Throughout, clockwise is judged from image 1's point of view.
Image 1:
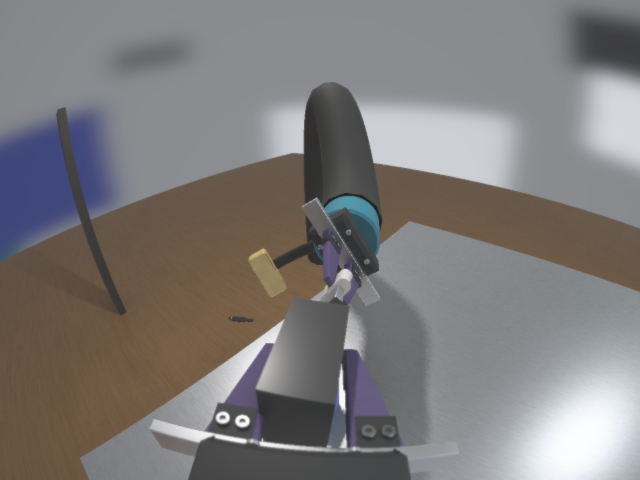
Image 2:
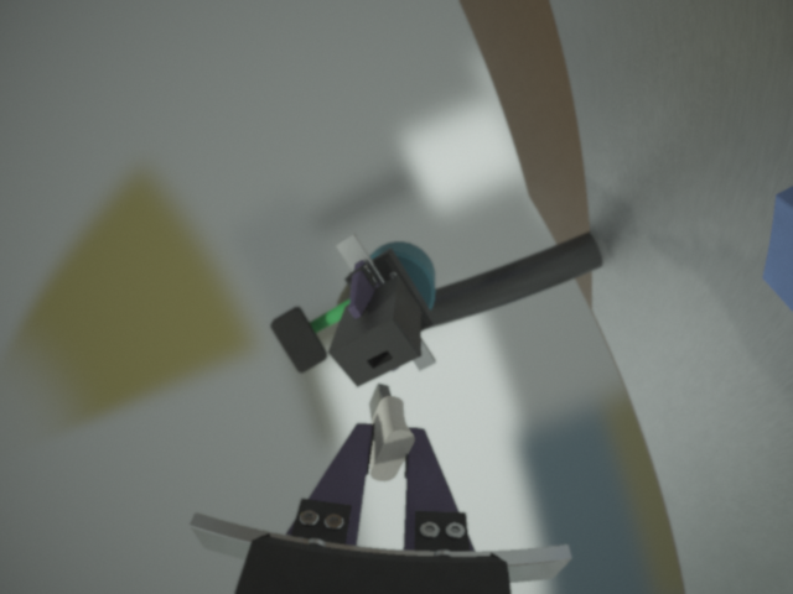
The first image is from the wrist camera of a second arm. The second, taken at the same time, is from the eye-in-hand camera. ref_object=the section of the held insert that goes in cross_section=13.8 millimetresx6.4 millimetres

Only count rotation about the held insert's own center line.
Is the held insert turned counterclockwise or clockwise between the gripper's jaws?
counterclockwise
